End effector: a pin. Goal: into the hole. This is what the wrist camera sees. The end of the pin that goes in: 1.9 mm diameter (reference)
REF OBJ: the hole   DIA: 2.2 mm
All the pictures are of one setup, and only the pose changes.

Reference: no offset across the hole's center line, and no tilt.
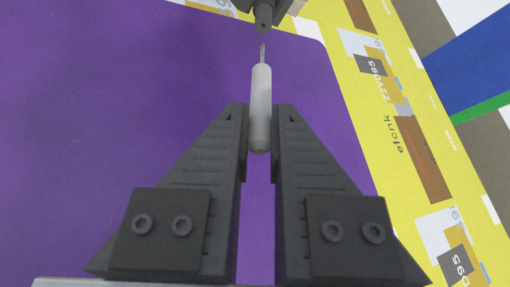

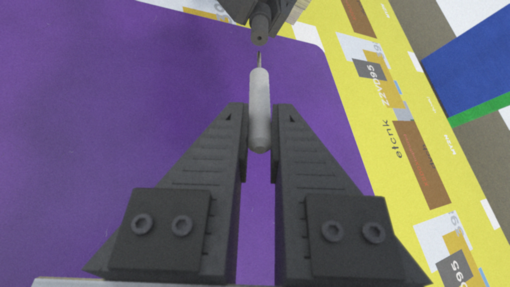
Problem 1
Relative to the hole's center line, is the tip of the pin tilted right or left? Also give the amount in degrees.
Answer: 2° left
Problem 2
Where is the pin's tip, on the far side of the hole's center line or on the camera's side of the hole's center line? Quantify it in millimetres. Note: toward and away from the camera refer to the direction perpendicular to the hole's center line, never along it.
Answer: 1.0 mm to the far side
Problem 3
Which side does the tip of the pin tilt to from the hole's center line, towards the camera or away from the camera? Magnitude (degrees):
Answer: 5° away

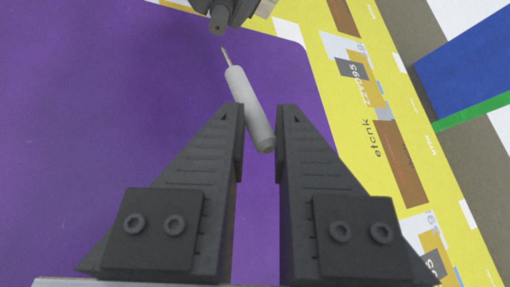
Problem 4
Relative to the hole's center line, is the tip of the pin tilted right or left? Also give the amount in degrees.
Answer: 20° left
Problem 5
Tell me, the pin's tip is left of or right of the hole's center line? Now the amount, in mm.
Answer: 3.6 mm right
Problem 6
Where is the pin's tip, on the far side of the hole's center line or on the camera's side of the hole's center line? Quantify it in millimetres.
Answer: 0.2 mm to the far side
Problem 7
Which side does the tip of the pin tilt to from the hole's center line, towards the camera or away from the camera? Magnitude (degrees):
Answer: 6° away

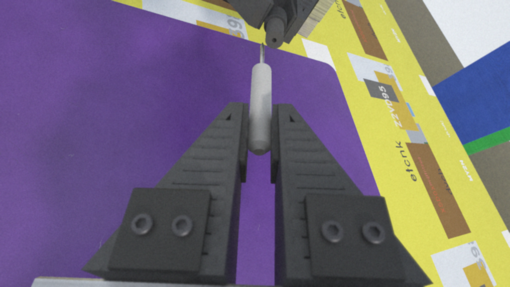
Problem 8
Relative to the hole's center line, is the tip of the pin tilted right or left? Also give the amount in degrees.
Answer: 3° left
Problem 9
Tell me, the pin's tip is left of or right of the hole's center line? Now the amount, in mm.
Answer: 5.4 mm left
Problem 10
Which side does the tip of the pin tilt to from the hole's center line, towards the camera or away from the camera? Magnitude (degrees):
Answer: 5° towards

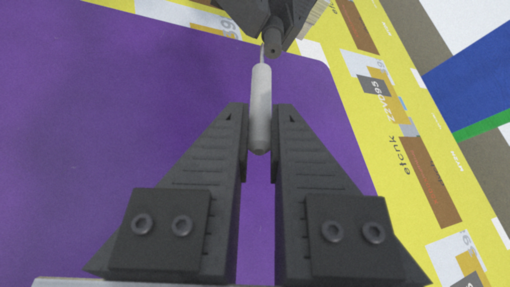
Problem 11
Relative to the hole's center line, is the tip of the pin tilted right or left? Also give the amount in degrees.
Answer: 0°
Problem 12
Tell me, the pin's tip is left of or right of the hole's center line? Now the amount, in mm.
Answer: 4.8 mm left
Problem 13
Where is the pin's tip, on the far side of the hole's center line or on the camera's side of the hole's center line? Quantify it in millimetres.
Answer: 5.0 mm to the camera's side
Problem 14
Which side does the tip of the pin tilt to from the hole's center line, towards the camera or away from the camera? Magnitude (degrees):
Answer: 3° towards

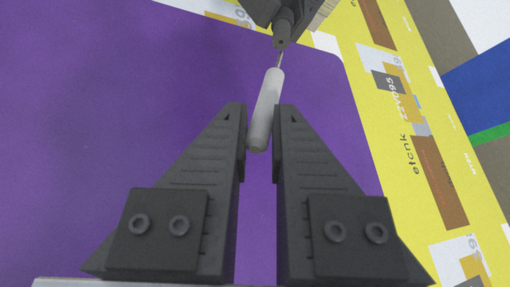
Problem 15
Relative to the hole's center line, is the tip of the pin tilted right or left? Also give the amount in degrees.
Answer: 6° right
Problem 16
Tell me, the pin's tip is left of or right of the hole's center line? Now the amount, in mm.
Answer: 0.8 mm right
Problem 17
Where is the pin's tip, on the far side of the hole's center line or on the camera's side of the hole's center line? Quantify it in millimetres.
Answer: 0.4 mm to the far side
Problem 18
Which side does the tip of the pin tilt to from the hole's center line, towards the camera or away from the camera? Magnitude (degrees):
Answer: 2° away

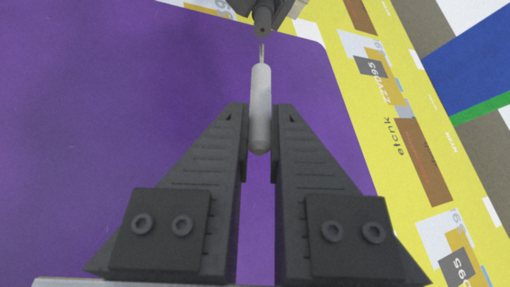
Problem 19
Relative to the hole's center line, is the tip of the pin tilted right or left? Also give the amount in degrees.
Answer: 0°
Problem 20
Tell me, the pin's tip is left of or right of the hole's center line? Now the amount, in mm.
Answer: 0.0 mm
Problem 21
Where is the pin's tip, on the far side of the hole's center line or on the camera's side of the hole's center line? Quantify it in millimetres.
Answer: 0.1 mm to the far side
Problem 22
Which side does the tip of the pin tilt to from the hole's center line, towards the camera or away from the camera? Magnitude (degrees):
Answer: 0°

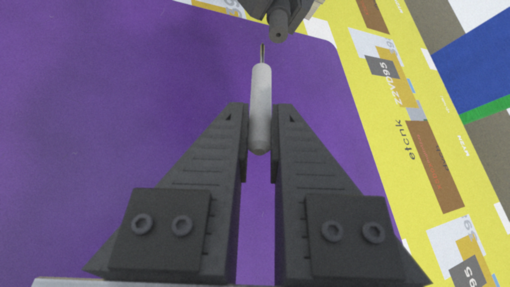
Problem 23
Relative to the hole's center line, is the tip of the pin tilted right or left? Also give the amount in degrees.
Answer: 1° left
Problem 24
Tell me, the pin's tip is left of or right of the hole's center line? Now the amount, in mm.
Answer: 7.1 mm left
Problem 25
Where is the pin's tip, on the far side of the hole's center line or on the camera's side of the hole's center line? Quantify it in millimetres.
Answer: 3.9 mm to the far side
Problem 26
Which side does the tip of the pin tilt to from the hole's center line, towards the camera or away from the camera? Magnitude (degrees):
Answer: 1° away
